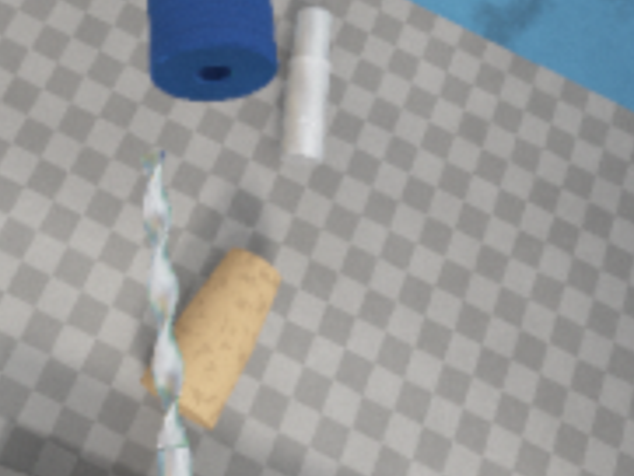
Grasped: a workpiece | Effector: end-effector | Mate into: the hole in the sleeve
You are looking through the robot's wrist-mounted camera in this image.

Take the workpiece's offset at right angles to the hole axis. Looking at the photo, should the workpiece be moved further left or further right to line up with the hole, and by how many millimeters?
Further right, 7.3 mm

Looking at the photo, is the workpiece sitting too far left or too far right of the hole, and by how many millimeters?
Too far left, 7.3 mm

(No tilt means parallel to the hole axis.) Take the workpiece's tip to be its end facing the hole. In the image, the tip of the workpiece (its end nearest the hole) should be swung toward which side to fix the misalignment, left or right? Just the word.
right

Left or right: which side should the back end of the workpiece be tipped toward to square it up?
Left
